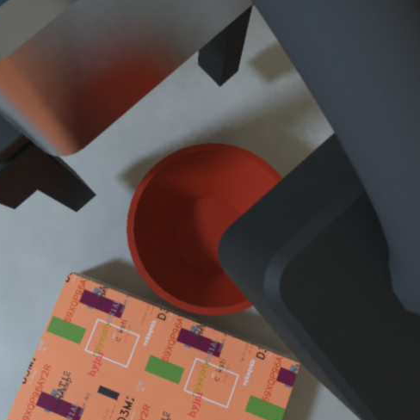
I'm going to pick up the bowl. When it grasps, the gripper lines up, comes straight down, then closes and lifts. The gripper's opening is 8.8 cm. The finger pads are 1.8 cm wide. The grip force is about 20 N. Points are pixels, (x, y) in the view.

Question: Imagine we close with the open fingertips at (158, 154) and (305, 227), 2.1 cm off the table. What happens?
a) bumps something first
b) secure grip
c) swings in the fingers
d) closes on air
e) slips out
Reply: b
